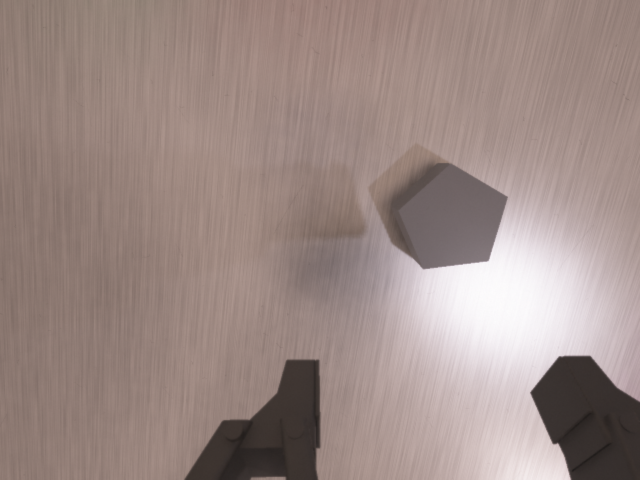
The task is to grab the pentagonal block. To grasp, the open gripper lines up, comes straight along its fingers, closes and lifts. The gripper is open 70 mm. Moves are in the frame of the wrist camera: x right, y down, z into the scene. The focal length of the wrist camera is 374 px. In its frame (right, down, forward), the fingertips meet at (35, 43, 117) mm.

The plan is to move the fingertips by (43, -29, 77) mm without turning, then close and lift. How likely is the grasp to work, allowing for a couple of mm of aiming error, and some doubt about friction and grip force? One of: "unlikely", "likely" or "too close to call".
unlikely

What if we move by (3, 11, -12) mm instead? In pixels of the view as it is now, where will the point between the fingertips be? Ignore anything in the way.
(455, 432)

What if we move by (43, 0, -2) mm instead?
(574, 379)
